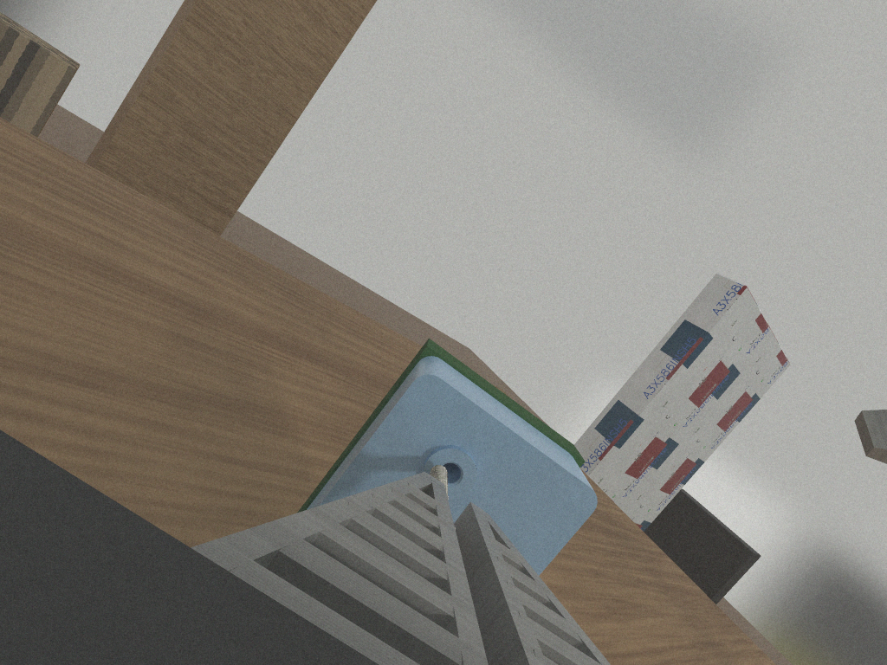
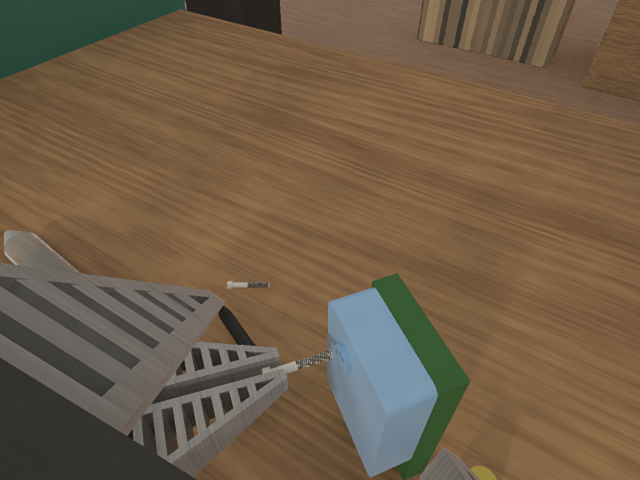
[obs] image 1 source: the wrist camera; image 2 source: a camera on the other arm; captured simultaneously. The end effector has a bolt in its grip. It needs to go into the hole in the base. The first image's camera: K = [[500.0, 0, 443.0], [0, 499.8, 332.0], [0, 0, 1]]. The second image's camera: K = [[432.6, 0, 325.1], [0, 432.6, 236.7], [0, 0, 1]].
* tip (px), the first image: [438, 472]
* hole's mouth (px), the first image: [450, 474]
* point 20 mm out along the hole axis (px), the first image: [450, 519]
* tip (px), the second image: [331, 354]
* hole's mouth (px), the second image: [341, 358]
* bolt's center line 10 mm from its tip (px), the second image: [309, 361]
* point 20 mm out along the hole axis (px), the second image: [296, 374]
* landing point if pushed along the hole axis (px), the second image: [338, 351]
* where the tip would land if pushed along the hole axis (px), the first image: [438, 466]
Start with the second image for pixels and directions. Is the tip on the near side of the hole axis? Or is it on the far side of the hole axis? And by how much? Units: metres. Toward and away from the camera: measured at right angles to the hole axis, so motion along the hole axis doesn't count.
0.002 m to the far side
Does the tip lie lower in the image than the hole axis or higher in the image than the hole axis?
higher
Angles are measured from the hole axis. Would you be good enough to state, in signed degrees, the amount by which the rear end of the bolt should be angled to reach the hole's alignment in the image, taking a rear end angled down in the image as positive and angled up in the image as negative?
+2°
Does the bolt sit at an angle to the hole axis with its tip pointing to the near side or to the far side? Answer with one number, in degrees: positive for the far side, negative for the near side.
2
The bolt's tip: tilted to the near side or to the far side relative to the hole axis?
far side
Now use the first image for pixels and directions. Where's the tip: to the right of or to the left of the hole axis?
left
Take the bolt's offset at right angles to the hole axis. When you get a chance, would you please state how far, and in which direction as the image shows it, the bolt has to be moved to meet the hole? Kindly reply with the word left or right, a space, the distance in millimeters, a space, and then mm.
right 3 mm
